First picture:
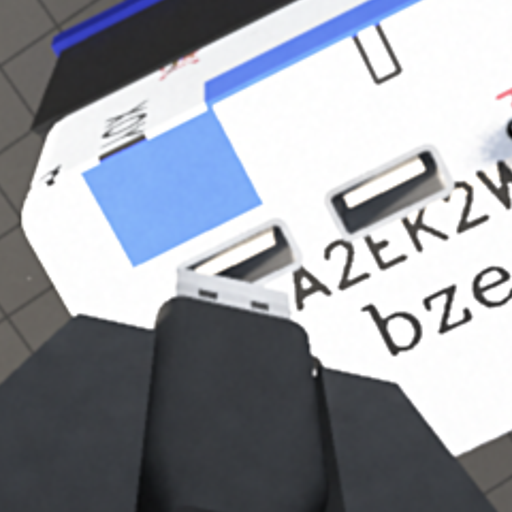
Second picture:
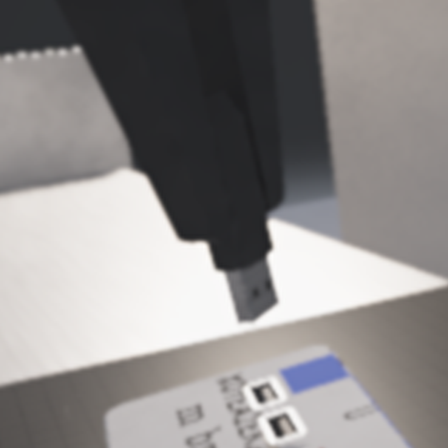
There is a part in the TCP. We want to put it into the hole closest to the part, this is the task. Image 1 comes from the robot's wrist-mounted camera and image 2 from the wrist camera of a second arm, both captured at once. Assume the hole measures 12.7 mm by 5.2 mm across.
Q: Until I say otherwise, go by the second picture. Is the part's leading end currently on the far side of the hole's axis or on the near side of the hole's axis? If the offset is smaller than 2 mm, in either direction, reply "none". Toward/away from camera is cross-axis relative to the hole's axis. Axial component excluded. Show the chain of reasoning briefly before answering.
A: The second picture: leading end at (259,314), hole at (264,393)
The first picture: leading end at (228,298), hole at (238,265)
Let g be the gap along the axis, d the offset away from the second picture's camera, and s the offset to the right in the second picture
s ≈ 3.2 mm
In the second picture it looks 16.2 mm out along the axis: 0.93 g + 0.37 d = 16.2
In the first picture it looks -1.3 mm across the axis (right is positive): -0.96 d - 0.28 s = -1.3
Solving: g = 17.3 mm, d = 0.4 mm
Answer: none
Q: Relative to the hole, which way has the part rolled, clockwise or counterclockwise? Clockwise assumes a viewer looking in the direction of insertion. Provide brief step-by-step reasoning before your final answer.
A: Across its leading end, its midline runs from (250,315) to (268,314)
Matched to the hole, that would run from (249,317) to (269,311)
So it's rolled about 40° clockwise
Answer: Clockwise
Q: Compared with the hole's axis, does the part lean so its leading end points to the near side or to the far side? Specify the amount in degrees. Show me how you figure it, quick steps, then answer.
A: If it were straight, the part would be seen about 72° from end-on
It's seen about 74° from end-on
Its tail end leans 74 - 72 = 2° to the far side, so its leading end points to the near side
Answer: 2° to the near side
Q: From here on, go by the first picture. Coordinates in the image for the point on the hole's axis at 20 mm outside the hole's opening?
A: (245,334)
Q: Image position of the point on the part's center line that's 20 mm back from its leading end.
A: (227,383)
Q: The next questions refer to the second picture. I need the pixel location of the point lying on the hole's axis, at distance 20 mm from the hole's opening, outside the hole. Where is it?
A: (241,307)
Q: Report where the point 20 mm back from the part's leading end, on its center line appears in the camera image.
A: (235,225)
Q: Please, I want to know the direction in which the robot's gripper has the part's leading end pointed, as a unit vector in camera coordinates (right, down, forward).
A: [0.20, 0.95, 0.26]
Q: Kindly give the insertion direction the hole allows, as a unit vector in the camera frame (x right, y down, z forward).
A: [0.19, 0.94, 0.29]
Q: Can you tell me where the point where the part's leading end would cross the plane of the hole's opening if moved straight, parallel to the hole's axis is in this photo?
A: (278,388)
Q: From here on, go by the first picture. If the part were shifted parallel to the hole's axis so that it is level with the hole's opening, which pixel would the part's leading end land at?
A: (224,242)
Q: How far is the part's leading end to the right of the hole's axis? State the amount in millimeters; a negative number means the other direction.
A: -1.4
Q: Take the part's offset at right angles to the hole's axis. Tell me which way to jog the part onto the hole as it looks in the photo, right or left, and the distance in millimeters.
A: Right, 1.4 millimeters
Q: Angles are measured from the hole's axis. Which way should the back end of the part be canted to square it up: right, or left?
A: It should be canted right.
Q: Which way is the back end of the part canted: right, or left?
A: It's canted left.
